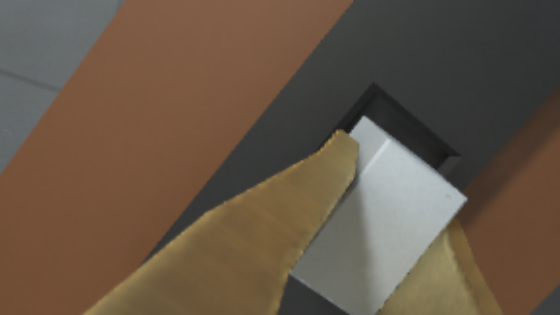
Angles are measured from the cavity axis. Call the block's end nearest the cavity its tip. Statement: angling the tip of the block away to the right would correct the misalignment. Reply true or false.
true

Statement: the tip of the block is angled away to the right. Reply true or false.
false

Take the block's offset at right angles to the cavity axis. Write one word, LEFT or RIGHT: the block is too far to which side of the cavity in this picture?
LEFT

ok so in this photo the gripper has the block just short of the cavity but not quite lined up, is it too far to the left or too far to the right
too far to the left

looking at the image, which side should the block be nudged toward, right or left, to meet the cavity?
right

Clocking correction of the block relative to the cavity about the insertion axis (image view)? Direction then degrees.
CW 2 deg

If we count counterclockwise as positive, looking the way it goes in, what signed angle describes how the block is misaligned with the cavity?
2°

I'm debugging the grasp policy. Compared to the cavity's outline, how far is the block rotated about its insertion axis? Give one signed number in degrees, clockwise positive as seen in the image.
-2°

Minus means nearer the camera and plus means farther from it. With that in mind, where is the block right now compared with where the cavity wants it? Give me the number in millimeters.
-1.0 mm

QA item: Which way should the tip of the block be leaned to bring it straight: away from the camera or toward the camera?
The tip should be leaned 5° toward the camera.

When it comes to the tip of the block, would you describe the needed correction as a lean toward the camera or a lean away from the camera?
Toward

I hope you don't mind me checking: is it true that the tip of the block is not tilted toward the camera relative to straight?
Yes
